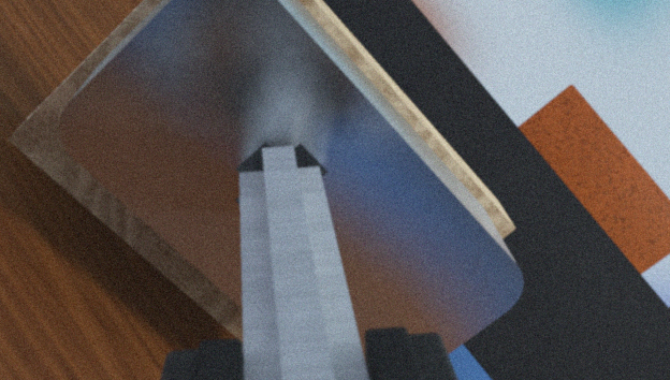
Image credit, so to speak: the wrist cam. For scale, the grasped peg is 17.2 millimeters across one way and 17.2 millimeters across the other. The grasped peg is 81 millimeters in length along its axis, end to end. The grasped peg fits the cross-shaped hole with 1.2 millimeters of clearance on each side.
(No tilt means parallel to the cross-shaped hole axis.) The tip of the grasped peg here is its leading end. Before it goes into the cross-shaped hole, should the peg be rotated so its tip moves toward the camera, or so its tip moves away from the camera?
It should be rotated so its tip moves away from the camera.

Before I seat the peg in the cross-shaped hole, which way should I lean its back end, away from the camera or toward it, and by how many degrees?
Toward the camera, by 3 degrees.

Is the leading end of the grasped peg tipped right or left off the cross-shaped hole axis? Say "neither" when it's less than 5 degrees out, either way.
neither

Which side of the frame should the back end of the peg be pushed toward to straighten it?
Left

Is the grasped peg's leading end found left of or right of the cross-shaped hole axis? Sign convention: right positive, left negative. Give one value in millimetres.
-0.3

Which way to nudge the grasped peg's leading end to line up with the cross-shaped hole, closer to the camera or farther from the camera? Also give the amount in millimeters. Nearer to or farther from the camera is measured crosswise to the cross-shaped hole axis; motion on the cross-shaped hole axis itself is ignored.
Farther, 1.5 mm

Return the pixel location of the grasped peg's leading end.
(280, 181)

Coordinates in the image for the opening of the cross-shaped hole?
(281, 186)

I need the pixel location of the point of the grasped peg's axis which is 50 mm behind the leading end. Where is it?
(296, 312)

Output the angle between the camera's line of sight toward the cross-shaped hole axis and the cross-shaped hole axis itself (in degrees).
22 degrees

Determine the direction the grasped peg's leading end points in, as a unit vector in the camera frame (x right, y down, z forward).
[-0.09, -0.49, 0.87]

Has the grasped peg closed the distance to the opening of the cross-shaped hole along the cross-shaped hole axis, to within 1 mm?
Yes

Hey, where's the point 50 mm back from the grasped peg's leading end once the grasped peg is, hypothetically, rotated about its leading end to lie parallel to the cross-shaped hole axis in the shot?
(283, 297)

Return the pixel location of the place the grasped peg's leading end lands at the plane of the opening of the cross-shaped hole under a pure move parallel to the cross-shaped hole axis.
(280, 179)

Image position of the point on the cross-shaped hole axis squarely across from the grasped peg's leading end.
(281, 187)
